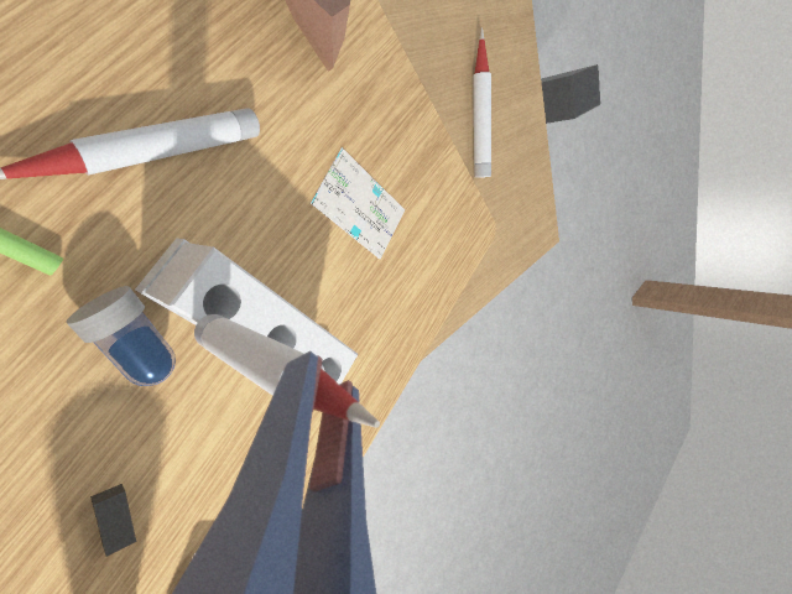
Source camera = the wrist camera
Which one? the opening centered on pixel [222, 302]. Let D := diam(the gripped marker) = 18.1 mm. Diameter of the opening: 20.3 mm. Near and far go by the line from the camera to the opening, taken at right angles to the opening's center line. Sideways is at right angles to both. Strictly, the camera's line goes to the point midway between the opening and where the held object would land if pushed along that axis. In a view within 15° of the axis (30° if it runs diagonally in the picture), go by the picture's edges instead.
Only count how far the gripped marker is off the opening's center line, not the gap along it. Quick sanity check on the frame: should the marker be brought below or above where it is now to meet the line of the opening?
Above
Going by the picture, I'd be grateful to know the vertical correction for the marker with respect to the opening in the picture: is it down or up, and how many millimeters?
Up, 15.6 mm
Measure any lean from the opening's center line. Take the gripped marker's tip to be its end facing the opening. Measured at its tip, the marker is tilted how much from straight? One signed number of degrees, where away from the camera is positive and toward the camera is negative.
+4°
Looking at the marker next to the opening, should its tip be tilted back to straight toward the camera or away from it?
Its tip should be tilted back toward the camera.
